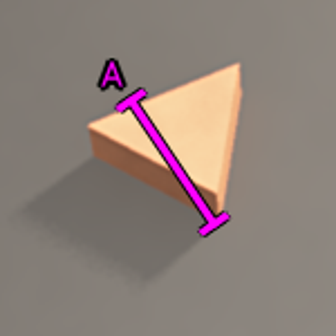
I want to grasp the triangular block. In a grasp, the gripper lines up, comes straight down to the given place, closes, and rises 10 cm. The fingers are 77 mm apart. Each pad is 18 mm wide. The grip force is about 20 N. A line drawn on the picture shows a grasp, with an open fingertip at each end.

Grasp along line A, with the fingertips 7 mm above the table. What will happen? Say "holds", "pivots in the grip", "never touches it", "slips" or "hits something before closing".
holds
